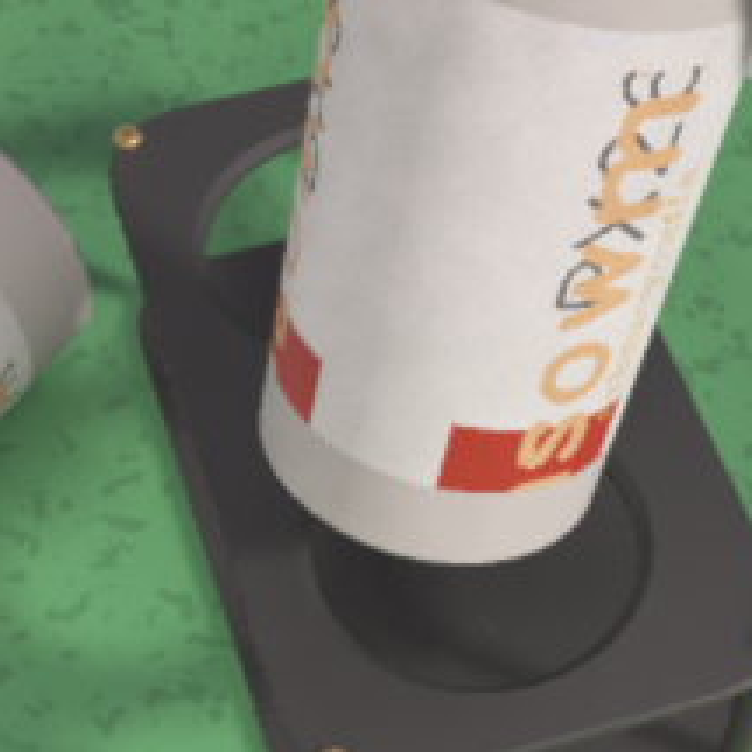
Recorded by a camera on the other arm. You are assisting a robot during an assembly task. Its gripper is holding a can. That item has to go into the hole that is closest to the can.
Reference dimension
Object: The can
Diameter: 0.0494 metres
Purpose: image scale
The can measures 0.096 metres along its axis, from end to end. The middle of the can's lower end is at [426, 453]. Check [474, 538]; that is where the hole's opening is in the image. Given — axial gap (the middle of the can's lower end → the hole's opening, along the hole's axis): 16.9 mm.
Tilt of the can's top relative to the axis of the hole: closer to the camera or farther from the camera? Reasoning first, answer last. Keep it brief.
Lower end at [426, 453]
50 mm back along its center line: [507, 139]
If it were straight, that would be at [434, 194]
The difference has a component of 71.0 px farther from the camera
At about 6.1 px/mm, that's 71.0 / 6.1 = 11.6 mm
Its top leans asin(11.6 / 50) = 13° that way, so its lower end points closer to the camera
Answer: farther
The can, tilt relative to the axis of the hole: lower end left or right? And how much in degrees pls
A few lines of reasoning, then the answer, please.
Lower end at [426, 453]
50 mm back along its center line: [507, 139]
If it were straight, that would be at [434, 194]
The difference has a component of 71.0 px right
At about 8.23 px/mm, that's 71.0 / 8.23 = 8.6 mm
Its top leans asin(8.6 / 50) = 10° that way, so its lower end points left
Answer: 10° left
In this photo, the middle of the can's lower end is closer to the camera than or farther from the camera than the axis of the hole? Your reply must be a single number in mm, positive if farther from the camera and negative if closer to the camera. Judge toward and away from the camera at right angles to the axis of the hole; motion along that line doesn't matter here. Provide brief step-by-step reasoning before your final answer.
Lower end at [426, 453], hole at [474, 538]
Gap along the axis ≈ 16.9 mm
Pushed straight in, it lands at [424, 521]
Its miss has a component of 14.1 px farther from the camera
Scale that way ≈ 5.39 px/mm
Offset = 14.1 / 5.39 = 2.6 mm
Answer: 2.6
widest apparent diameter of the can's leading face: 310 px
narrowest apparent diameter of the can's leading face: 197 px
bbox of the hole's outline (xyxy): [311, 406, 640, 680]
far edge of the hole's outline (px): [480, 406]
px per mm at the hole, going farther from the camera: 5.4
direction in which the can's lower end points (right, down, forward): [-0.17, 0.61, 0.77]
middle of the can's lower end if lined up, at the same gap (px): [479, 470]
